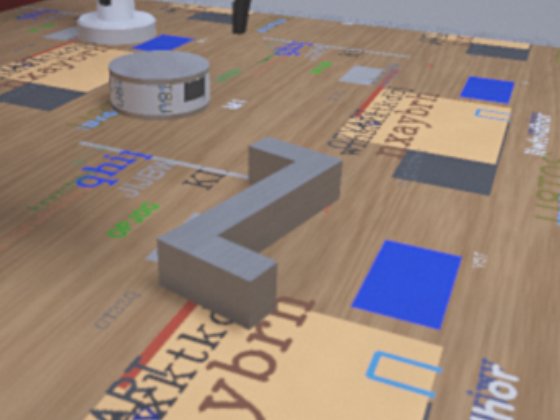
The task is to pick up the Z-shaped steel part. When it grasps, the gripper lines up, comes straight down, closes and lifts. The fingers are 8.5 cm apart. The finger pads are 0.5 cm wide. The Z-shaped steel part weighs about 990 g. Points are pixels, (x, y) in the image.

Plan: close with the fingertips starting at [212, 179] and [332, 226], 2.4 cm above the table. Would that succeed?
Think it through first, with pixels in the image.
Way in: clear.
The fingers overlap it by 0.4 cm from their tips.
Width at the pads: 2.0 cm
Once gripped, the pads press on it head-on.
Weight: about 990 g
Center of mass: [260, 216], 0.2 cm horizontally from the middle of where it's gripped
The pads can hold that.
Answer: Yes.
